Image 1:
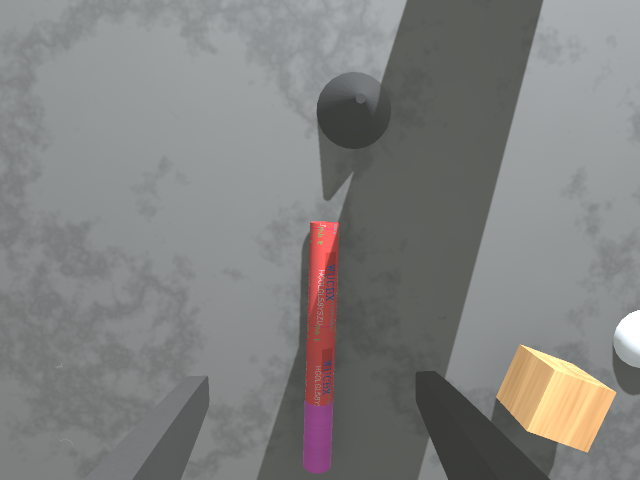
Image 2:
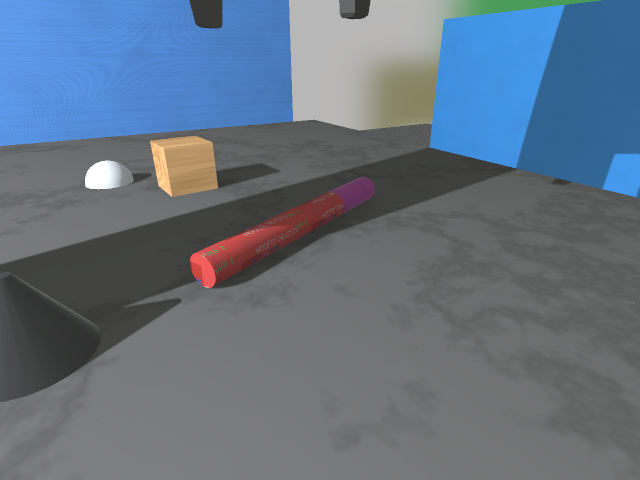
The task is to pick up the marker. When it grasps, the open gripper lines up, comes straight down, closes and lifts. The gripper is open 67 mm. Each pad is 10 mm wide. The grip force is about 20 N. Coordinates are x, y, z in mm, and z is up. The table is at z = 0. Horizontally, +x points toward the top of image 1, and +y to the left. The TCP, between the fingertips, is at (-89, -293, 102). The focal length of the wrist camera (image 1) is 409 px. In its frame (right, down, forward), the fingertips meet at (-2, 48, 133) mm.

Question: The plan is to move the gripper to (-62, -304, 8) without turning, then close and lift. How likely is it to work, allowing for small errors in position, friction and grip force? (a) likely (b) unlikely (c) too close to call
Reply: c

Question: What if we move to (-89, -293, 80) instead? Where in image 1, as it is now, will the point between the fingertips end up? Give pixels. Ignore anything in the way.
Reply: (312, 359)

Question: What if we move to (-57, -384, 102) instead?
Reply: (595, 289)

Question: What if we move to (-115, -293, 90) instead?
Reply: (312, 440)

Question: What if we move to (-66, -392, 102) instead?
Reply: (617, 315)

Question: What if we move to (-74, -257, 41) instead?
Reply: (233, 296)

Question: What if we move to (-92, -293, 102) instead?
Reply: (312, 396)

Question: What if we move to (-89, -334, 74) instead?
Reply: (416, 353)
